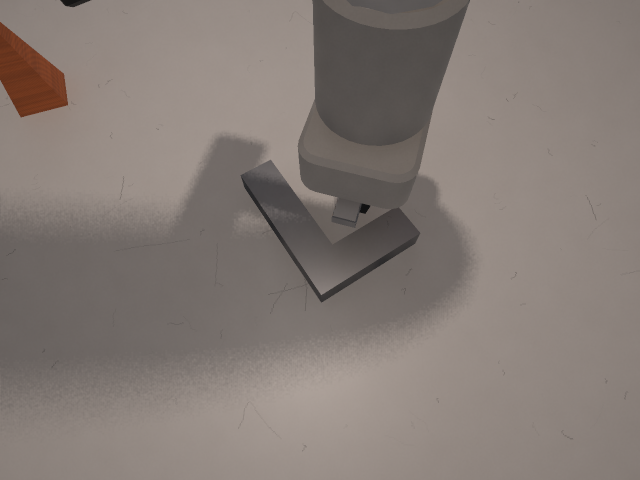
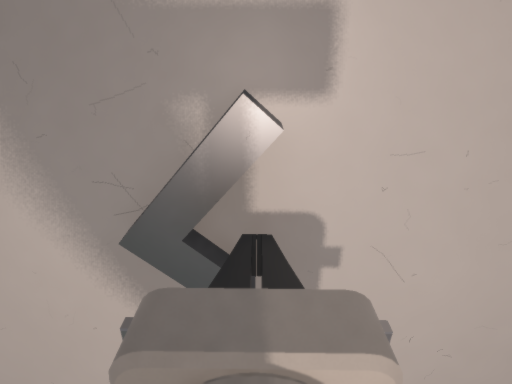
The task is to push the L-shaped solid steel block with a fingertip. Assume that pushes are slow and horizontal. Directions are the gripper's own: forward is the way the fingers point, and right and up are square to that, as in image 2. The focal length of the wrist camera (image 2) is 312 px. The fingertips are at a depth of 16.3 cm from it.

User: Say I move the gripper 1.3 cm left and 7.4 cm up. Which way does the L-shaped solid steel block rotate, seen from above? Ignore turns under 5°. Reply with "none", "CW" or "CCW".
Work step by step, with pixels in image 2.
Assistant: The push goes from (256, 244) to (228, 96).
In image 2, it goes mostly up.
The center of mass is at (201, 216).
The push's line passes right of the center of mass.
Pushing up, right of the center of mass, turns it counterclockwise.
Answer: CCW

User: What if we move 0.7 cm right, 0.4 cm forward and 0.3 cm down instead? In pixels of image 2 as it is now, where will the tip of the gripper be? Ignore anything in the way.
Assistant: (270, 245)

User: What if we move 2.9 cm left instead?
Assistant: (200, 243)
